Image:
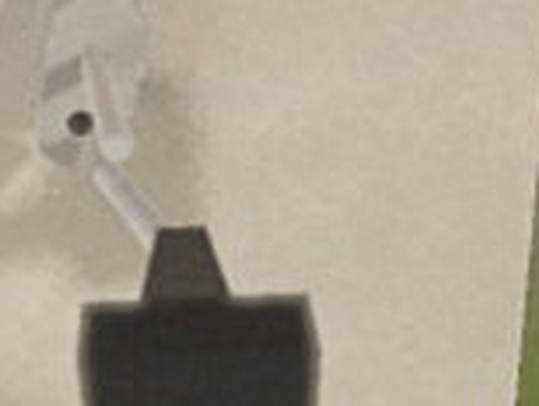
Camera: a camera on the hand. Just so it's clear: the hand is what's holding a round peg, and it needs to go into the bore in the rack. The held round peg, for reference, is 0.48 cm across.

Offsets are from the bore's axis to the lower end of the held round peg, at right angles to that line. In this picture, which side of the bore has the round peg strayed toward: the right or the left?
It has strayed toward the right.
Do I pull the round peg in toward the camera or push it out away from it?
Pull it in toward the camera, 2.4 mm.
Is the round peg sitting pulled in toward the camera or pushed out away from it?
Pushed out away from the camera, 2.4 mm.
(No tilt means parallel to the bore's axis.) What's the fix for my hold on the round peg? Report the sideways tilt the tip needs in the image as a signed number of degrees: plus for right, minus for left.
13°
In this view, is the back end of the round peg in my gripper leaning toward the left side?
No
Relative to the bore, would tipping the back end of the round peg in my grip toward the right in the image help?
No
